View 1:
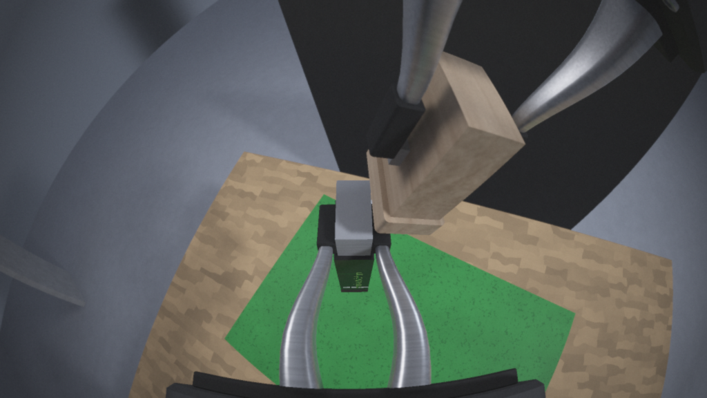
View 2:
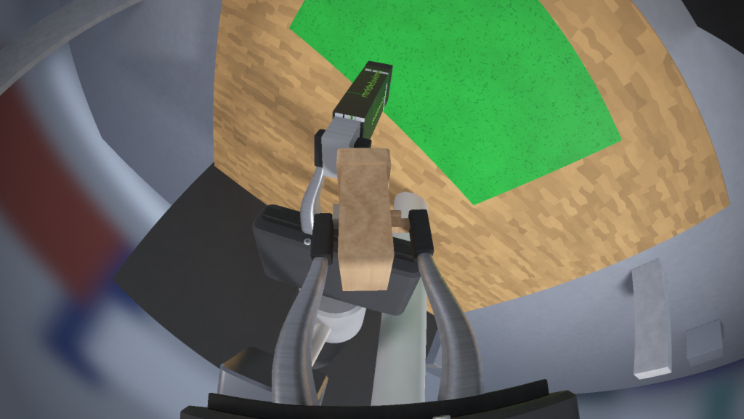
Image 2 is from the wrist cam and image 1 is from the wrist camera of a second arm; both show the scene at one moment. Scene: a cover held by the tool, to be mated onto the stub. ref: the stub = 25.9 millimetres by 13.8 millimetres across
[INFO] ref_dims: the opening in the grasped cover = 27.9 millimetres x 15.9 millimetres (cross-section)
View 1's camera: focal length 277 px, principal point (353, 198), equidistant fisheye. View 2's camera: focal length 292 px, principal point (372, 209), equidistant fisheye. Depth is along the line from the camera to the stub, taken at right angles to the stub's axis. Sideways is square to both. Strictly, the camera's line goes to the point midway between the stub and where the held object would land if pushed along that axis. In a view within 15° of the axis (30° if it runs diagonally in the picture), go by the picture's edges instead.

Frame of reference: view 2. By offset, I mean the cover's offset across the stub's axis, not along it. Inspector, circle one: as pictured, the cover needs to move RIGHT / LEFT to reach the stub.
Left
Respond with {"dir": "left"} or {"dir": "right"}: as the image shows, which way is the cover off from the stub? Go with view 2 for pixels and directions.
{"dir": "right"}
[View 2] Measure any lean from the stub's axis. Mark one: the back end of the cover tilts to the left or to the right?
right
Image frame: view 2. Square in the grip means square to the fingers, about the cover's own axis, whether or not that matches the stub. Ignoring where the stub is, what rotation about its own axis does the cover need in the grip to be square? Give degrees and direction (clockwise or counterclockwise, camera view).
3° counterclockwise
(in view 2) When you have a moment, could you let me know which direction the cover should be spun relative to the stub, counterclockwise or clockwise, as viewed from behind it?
Clockwise
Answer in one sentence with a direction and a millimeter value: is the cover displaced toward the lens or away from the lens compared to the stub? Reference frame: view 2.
It is displaced 6.9 mm toward the lens.
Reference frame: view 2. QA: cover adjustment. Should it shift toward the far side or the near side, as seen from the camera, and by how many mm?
Far side, 6.9 mm
